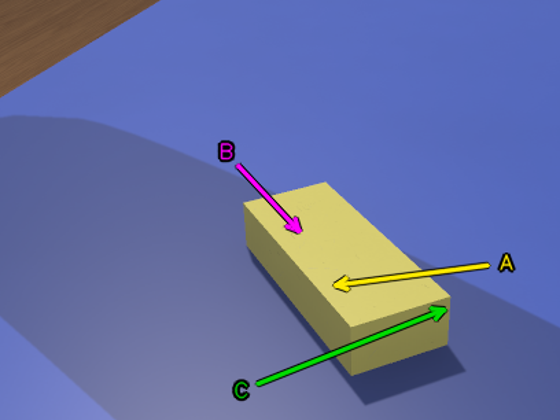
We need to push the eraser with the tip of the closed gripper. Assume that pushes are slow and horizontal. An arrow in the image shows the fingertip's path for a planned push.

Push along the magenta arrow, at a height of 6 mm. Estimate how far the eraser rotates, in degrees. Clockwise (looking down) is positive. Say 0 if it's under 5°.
0
